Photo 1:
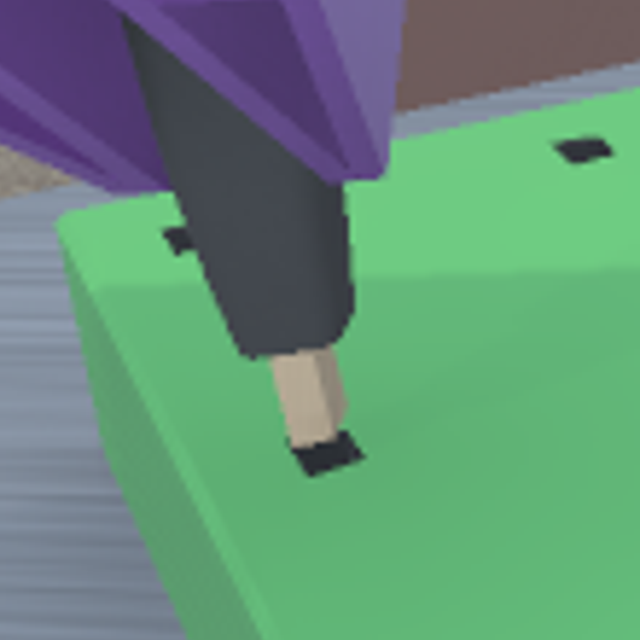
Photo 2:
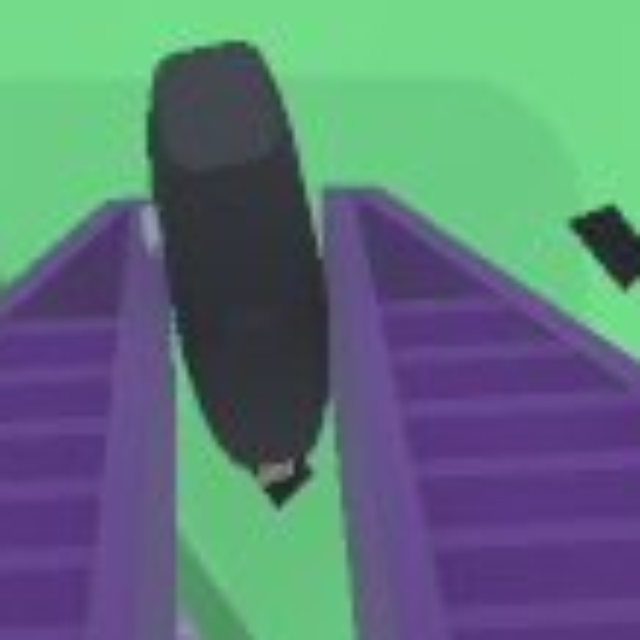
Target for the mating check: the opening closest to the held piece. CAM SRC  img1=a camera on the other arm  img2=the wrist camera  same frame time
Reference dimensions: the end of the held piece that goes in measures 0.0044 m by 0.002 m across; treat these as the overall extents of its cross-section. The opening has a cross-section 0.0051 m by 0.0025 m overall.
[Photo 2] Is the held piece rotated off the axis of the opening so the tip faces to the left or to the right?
right

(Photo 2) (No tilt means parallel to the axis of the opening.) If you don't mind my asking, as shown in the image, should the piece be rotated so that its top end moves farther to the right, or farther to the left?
Its top end should move 2° farther to the right.

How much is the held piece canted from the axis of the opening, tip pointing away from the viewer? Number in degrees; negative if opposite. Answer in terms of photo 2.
1

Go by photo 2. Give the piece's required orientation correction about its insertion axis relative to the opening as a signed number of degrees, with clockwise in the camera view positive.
-23°

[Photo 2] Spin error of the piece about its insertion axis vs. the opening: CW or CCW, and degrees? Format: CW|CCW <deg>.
CW 23

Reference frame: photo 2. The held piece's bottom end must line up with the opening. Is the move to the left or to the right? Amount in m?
0.0000 m

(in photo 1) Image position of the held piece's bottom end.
[321, 427]

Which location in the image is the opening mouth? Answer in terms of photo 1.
[326, 452]

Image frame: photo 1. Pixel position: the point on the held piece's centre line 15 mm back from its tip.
[249, 137]

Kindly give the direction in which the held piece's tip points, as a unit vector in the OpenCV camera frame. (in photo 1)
[0.15, 0.93, 0.34]

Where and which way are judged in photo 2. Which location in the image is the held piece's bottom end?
[271, 448]

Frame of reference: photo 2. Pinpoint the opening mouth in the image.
[271, 457]

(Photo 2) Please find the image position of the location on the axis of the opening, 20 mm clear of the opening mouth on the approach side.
[265, 305]

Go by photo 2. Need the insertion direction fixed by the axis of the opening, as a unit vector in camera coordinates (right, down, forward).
[0.07, 0.44, 0.90]

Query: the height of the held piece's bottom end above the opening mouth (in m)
0.0013 m

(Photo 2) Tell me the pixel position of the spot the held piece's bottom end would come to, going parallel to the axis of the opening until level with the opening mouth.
[271, 457]

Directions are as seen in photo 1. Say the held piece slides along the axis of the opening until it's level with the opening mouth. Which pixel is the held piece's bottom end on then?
[326, 451]

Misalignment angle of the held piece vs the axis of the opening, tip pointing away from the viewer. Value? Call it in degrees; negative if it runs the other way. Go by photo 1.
0
